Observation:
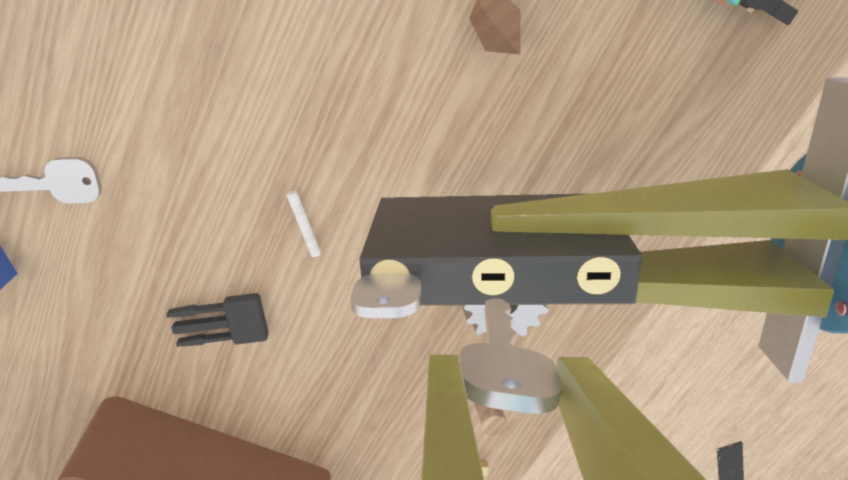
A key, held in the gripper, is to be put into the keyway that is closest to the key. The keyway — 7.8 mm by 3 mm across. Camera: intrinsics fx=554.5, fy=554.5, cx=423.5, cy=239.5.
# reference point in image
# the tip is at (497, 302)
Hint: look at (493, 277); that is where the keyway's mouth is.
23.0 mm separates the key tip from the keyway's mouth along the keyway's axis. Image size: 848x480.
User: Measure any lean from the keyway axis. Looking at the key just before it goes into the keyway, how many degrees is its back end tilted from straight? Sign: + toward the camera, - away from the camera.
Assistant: +10°

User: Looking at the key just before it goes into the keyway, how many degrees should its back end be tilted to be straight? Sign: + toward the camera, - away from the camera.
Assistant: -10°

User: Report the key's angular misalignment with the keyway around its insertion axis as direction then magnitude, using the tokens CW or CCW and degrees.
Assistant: CW 8

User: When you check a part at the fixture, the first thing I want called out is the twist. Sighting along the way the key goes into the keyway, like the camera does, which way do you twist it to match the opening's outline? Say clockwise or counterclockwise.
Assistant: counterclockwise

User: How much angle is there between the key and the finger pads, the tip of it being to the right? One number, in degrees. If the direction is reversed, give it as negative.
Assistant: 5

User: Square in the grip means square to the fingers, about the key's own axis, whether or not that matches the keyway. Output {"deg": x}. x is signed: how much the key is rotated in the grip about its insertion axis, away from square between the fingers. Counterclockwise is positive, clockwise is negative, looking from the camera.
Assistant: {"deg": -5}

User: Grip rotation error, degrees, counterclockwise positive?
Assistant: -5°

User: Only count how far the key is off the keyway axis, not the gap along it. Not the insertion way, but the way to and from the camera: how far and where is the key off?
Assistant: 4.3 mm too close to the camera

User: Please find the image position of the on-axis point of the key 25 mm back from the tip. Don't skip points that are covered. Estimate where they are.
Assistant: (503, 341)

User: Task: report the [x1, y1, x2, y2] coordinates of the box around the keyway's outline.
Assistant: [481, 272, 505, 281]

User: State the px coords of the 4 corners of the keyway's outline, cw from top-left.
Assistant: (481, 273), (505, 272), (505, 280), (481, 281)

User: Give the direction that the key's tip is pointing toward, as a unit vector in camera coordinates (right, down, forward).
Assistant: [0.07, -0.26, 0.96]

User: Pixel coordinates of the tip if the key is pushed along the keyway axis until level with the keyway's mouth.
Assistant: (493, 265)

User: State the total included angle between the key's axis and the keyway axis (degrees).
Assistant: 10
